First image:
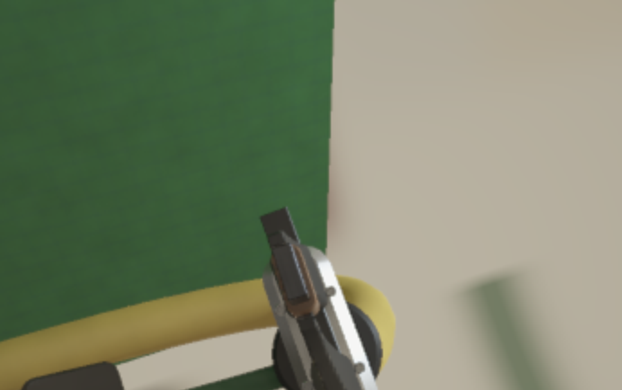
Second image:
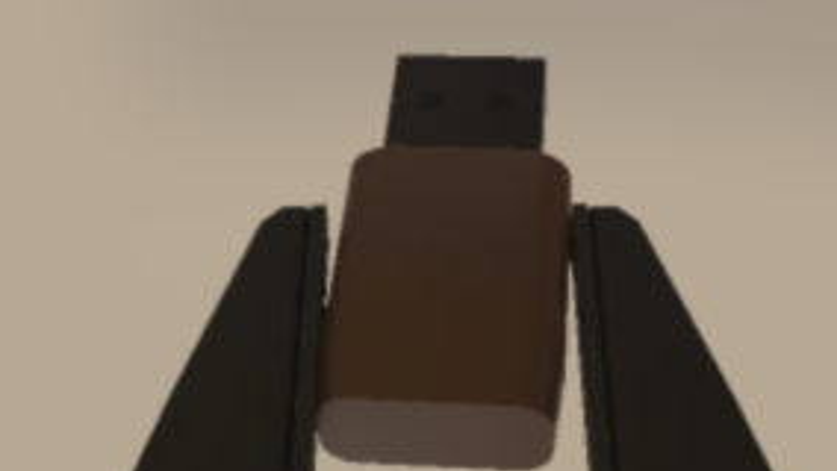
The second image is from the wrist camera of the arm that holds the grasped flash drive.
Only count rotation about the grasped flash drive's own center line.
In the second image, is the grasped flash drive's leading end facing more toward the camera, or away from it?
Away
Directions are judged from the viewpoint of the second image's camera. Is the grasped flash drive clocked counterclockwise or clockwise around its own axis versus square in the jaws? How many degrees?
Counterclockwise, 2°
